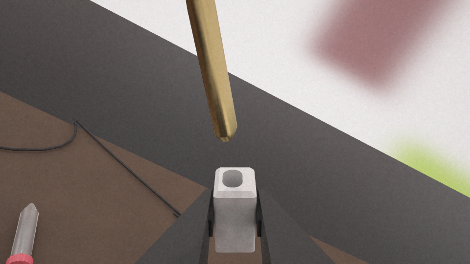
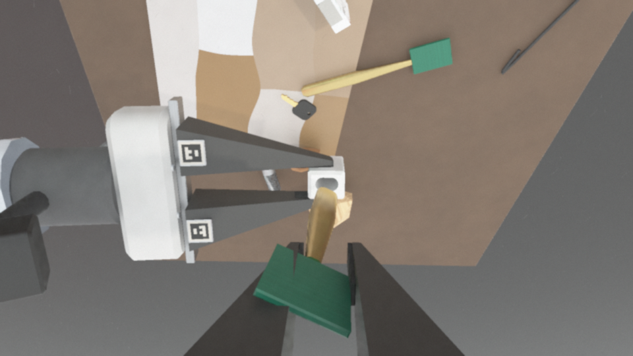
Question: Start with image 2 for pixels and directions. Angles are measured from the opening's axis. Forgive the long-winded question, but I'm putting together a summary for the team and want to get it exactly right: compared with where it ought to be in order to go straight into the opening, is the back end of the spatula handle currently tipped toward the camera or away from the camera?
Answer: Toward
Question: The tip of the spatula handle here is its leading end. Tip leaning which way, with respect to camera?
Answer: Away from the camera.
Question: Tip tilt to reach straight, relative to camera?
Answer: 9° toward the camera.
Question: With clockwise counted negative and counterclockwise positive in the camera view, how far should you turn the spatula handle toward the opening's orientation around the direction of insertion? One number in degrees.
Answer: +24°
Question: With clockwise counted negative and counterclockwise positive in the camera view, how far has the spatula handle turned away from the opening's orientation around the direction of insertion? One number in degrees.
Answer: -24°
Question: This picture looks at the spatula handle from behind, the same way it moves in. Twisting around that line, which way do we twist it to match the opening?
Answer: Counterclockwise.
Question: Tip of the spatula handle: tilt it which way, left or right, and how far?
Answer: 3° to the left
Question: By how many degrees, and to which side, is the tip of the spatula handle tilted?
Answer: 3° to the right
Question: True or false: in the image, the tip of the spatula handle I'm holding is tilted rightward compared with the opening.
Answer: True
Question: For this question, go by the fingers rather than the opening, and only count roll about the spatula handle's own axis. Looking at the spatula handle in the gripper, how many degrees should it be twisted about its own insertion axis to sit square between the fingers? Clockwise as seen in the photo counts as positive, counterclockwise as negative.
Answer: -25°
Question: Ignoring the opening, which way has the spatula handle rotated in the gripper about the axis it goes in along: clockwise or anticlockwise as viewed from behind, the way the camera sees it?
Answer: clockwise
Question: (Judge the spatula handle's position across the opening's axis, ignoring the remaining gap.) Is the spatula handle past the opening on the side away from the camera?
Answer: No
